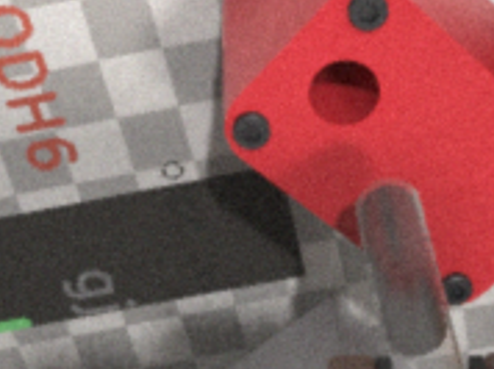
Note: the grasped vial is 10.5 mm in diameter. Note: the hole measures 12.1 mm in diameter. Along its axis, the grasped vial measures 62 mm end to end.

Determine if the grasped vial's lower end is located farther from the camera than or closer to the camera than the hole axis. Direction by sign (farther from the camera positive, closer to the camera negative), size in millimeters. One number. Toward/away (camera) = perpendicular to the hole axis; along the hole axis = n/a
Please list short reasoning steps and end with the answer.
Tip at x=387, y=203, hole at x=344, y=93
Gap along the axis ≈ 17.4 mm
Pushed straight in, it lands at x=377, y=149
Its miss has a component of 61.5 px farther from the camera
Scale that way ≈ 5.28 px/mm
Offset = 61.5 / 5.28 = 11.6 mm
Answer: 11.6
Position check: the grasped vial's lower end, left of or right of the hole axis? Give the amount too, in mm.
Right, 3.8 mm
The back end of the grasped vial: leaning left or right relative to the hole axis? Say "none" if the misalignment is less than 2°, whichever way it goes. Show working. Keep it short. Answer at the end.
Tip at x=387, y=203
30 mm back along its center line: x=411, y=311
If it were straight, that would be at x=408, y=314
The difference has a component of 3.4 px right
At about 6.89 px/mm, that's 3.4 / 6.89 = 0.5 mm
Its back end leans asin(0.5 / 30) = 1° that way, so its tip points left
Answer: none
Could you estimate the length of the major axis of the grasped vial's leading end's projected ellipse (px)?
58 px
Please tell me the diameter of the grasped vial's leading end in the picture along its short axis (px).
50 px
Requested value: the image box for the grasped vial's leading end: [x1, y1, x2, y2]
[358, 178, 416, 228]
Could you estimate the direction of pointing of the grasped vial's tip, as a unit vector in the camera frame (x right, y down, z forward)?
[-0.10, -0.65, 0.75]
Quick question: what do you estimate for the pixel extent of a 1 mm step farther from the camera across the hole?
5.5
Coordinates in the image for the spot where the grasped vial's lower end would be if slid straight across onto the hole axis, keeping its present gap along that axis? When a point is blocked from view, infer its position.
x=353, y=145
